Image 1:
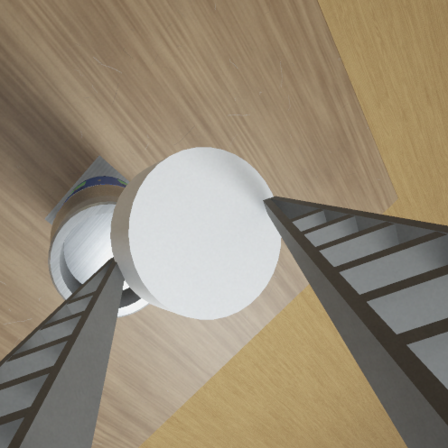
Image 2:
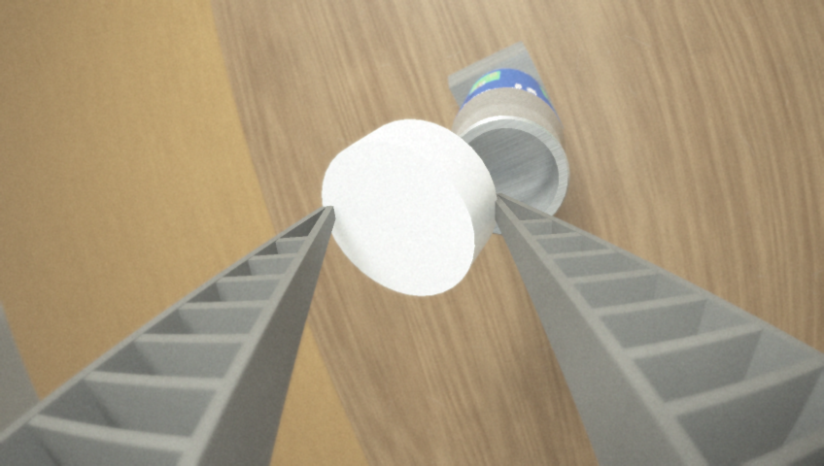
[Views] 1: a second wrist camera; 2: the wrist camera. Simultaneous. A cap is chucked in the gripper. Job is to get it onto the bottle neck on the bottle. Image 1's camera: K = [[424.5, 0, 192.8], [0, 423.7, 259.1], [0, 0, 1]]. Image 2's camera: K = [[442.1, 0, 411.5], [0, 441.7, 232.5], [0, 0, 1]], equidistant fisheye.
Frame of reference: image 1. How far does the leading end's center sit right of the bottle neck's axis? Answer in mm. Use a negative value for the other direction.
21.3
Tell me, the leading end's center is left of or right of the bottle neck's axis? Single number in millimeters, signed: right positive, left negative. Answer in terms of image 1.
21.3
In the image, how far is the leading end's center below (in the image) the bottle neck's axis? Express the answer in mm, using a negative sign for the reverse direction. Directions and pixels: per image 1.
-9.7
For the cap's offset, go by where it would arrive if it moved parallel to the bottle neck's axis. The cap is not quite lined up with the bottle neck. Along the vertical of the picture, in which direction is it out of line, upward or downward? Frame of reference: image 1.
Upward
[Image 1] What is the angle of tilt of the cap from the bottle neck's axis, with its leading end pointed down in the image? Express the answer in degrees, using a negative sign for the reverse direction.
11
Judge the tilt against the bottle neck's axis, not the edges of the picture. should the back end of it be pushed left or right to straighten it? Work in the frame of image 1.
left
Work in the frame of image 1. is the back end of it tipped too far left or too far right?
right
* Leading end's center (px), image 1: (184, 235)
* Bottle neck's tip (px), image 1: (111, 262)
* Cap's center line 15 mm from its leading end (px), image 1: (208, 234)
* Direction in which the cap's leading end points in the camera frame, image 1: [-0.44, -0.02, 0.90]
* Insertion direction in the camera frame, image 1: [-0.21, -0.23, 0.95]
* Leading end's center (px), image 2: (422, 195)
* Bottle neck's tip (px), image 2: (506, 179)
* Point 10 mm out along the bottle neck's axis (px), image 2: (506, 191)
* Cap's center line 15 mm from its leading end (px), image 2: (396, 220)
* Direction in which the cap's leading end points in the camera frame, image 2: [0.47, -0.50, 0.73]
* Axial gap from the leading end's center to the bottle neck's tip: 11.2 mm
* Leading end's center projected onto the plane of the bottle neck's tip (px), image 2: (429, 181)
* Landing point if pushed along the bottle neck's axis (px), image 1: (177, 229)
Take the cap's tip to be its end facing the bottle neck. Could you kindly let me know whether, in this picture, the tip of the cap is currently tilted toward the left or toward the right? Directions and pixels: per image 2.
The tip is tilted toward the right.
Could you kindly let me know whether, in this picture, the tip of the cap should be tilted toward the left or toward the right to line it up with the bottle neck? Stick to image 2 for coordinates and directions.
The tip should be tilted toward the left.
